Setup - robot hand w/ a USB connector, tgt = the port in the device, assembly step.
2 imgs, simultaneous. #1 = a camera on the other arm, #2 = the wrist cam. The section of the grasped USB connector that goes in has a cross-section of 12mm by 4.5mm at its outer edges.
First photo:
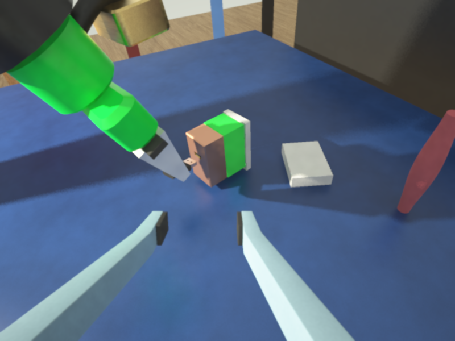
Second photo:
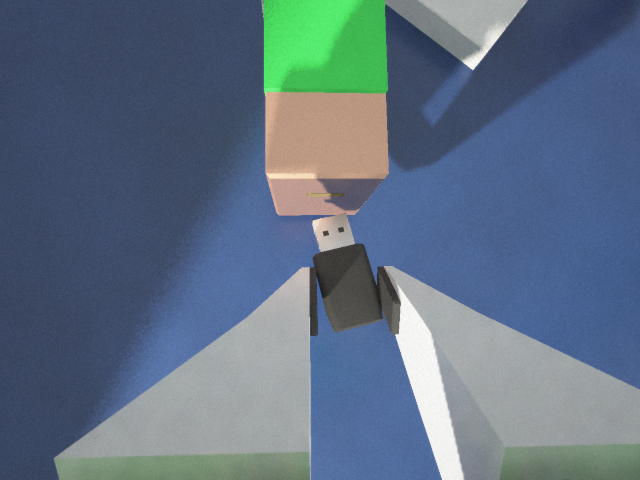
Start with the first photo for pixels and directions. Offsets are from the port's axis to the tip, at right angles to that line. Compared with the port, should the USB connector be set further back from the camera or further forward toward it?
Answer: Further forward
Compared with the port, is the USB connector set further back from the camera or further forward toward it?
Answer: Further back
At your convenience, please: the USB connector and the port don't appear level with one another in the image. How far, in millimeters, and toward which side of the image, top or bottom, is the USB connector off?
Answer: Toward the bottom, 3.2 mm
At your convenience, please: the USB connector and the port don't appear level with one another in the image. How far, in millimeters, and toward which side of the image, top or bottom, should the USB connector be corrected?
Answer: Toward the top, 3.2 mm
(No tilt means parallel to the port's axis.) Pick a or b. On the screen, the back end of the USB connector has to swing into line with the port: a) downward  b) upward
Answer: a
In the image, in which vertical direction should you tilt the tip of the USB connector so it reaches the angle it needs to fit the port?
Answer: Up
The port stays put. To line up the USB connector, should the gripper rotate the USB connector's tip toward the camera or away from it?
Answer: Rotate the tip 18° toward the camera.
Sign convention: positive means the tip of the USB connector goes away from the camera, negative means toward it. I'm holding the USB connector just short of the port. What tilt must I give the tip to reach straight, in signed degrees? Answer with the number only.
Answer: -18
